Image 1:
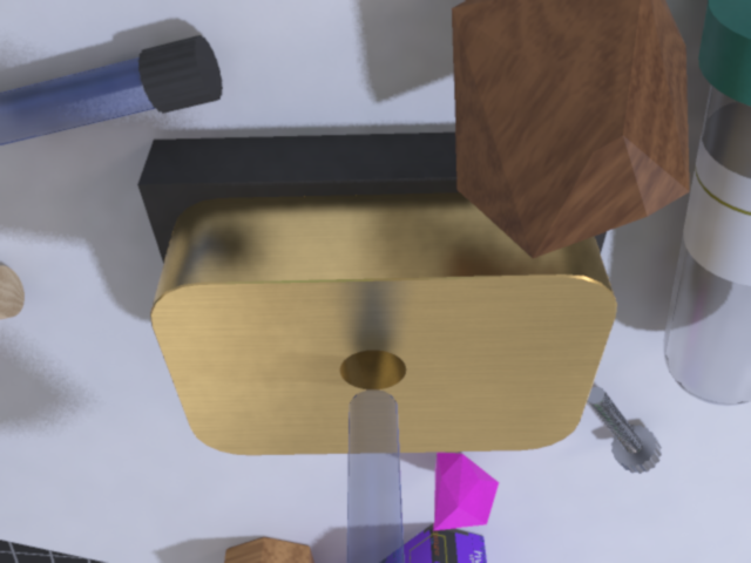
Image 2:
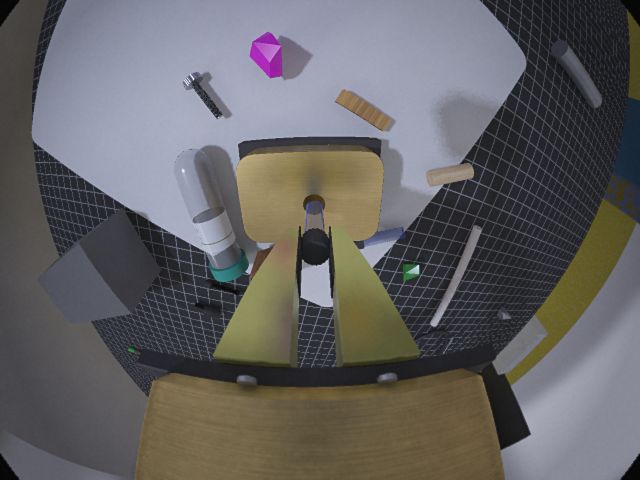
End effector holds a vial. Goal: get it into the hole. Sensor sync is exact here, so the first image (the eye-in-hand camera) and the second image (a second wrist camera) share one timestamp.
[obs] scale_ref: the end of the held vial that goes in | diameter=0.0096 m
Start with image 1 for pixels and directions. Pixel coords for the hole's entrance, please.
[373, 370]

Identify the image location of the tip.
[373, 402]

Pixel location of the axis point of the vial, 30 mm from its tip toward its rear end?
[375, 552]

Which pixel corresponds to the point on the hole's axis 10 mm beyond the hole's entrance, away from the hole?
[373, 412]

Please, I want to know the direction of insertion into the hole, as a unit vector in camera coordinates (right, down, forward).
[-0.01, -0.72, 0.70]

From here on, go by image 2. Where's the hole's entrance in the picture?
[314, 204]

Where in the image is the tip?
[314, 207]

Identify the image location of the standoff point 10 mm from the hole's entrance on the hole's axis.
[314, 211]

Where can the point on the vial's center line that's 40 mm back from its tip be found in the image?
[315, 244]

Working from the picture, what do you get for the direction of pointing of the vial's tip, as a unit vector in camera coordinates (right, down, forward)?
[-0.03, -0.52, 0.85]

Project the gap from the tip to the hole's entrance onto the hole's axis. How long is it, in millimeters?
7 mm

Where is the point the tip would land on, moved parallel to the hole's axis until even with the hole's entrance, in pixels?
[314, 202]

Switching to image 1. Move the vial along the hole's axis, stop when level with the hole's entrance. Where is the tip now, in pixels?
[372, 374]

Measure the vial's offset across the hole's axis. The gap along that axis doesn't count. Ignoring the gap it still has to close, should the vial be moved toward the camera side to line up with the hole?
Yes

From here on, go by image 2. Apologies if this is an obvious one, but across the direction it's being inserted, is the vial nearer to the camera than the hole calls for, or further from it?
nearer
